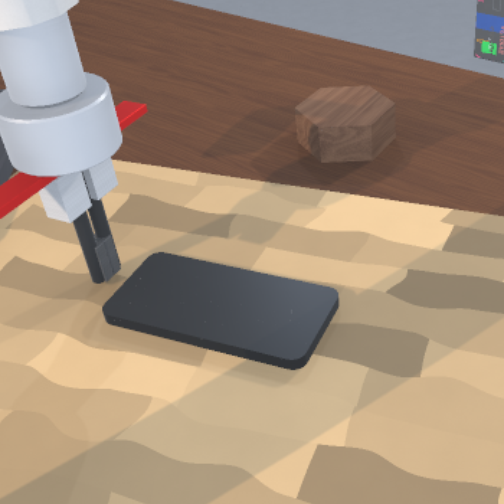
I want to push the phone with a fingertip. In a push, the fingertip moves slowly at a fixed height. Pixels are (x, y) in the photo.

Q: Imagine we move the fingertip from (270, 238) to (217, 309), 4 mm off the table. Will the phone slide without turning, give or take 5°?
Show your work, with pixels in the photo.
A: In the photo, it goes mostly down.
The center of mass is at (221, 305).
The push's line passes through the center of mass.
Pushing down, through the center of mass, slides it with almost no turn.
Answer: Yes.
